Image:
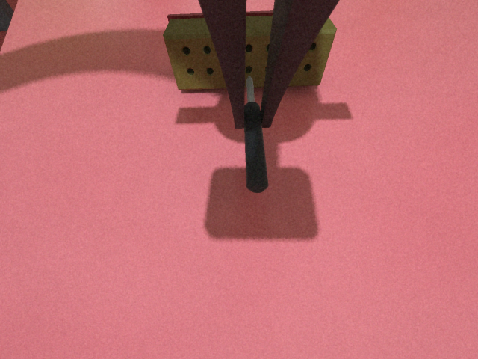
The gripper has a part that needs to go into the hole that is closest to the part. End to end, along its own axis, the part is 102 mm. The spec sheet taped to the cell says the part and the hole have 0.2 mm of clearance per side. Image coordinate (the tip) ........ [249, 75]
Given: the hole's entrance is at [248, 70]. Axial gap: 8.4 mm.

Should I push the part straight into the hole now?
Yes. It's lined up and straight, so guide it straight in.
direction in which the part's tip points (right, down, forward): [-0.01, -0.82, 0.58]
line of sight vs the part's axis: 28°
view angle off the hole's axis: 27°
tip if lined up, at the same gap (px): [249, 75]
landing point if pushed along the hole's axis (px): [248, 69]
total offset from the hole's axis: 0.2 mm
